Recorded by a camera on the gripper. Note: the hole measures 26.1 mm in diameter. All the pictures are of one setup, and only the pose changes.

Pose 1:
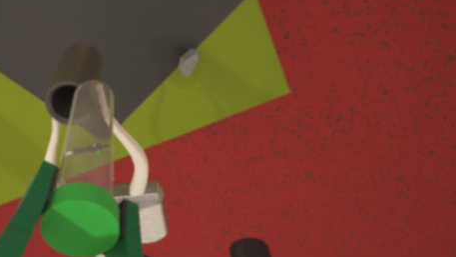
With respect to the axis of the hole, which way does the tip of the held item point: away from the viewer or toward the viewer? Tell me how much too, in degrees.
Away, 4.2 deg

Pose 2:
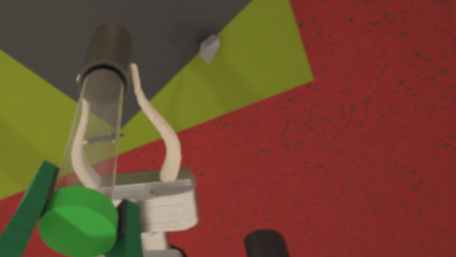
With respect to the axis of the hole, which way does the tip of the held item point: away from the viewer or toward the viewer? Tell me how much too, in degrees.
0.0 deg

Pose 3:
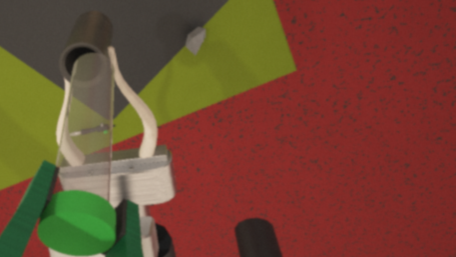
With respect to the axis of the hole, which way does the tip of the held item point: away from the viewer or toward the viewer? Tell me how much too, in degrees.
Toward, 5.4 deg

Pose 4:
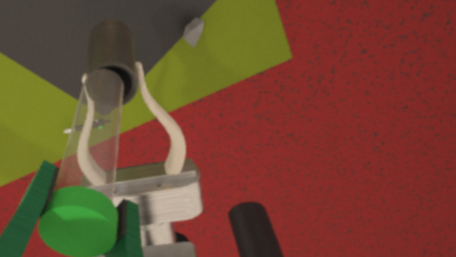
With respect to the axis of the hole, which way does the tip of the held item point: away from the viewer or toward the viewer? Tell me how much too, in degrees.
Away, 3.5 deg

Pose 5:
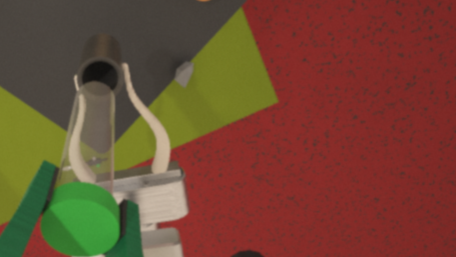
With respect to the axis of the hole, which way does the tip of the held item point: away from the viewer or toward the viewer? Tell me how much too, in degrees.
Toward, 2.0 deg
